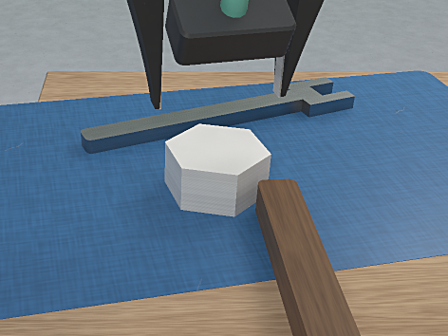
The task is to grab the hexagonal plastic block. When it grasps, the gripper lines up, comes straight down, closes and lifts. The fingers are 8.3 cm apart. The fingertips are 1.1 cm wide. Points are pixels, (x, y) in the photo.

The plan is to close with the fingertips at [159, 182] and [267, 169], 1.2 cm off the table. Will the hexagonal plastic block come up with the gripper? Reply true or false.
true
